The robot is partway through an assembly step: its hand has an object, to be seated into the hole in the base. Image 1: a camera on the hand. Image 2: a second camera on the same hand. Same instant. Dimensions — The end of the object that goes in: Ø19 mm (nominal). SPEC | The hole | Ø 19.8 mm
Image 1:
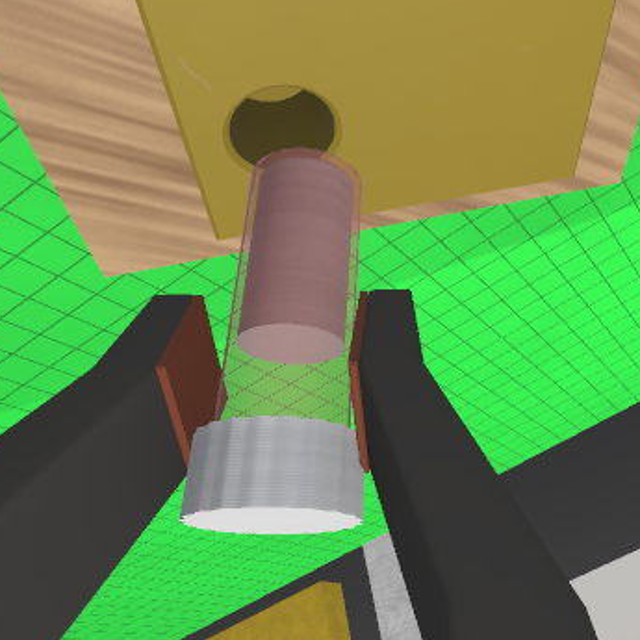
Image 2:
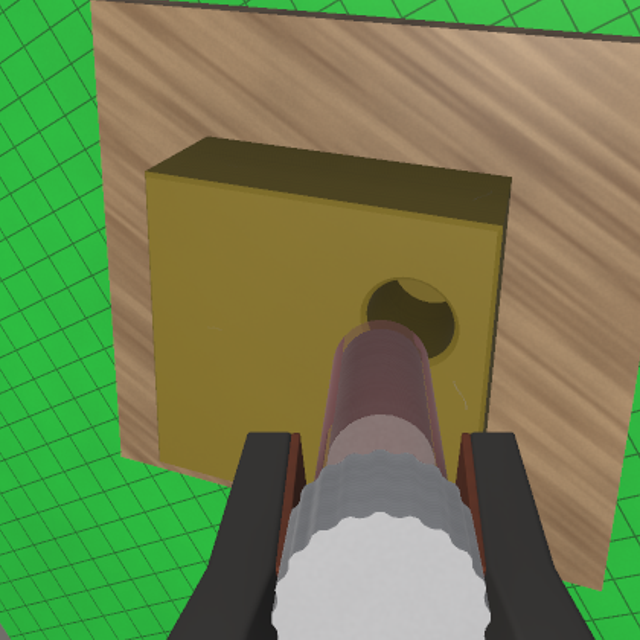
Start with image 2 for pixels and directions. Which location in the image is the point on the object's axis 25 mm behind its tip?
[381, 440]

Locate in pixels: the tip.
[380, 364]

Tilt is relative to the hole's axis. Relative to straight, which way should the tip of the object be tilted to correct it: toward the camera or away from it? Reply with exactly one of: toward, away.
toward

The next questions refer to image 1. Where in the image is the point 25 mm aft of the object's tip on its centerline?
[295, 306]

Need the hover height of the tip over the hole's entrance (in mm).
14.1

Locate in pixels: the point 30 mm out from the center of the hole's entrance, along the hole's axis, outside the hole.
[308, 249]

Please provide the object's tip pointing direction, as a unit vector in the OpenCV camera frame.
[-0.02, -0.87, 0.50]

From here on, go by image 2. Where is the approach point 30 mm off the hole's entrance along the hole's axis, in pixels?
[371, 421]

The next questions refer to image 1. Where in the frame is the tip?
[308, 178]

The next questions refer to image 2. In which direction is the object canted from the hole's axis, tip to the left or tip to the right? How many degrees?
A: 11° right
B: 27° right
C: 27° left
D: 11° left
D

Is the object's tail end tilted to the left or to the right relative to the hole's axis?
right

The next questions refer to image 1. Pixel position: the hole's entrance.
[284, 135]

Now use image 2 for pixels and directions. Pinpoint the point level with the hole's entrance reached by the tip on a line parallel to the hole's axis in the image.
[397, 324]

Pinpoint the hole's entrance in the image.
[408, 323]

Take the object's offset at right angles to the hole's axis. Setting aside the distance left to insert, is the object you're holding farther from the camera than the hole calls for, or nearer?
Farther

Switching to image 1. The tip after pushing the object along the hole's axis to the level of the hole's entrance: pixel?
[296, 129]

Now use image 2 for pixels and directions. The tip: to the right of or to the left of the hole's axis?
left

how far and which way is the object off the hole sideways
2.2 mm left

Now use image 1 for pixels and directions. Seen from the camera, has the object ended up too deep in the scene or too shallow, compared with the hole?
Too shallow

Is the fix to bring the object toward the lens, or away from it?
Away from the lens, 0.7 mm.
